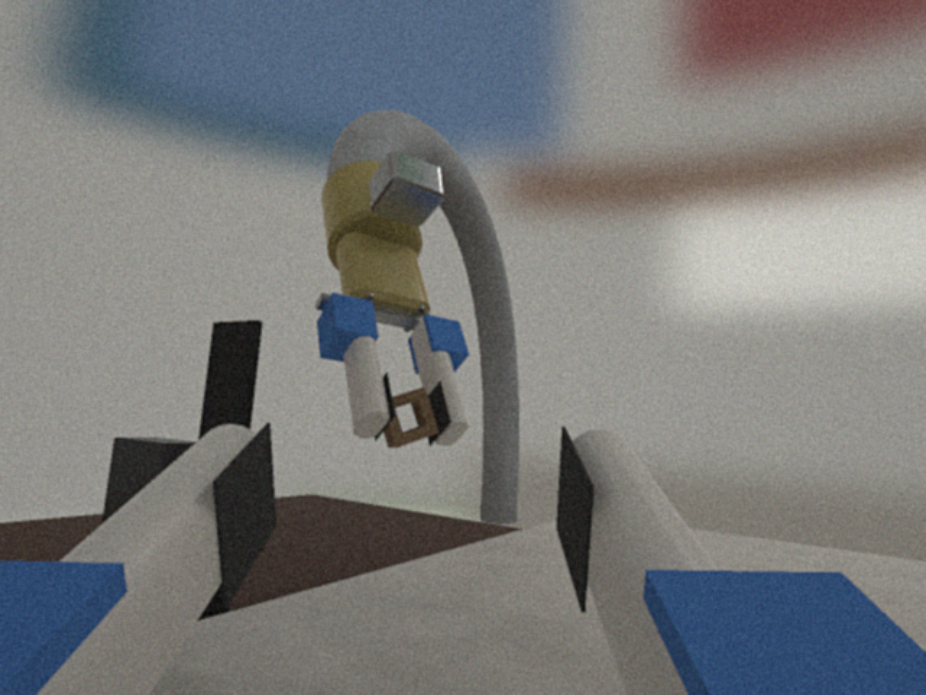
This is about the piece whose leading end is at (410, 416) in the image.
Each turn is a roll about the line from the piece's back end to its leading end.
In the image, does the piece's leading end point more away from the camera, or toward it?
Toward
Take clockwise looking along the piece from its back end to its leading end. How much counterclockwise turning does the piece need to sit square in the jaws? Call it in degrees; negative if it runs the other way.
23
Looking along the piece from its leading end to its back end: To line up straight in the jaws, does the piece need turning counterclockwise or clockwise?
Clockwise
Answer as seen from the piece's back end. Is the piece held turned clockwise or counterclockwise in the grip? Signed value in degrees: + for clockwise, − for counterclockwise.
23
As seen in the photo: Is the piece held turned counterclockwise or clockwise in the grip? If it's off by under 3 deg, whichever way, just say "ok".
Counterclockwise
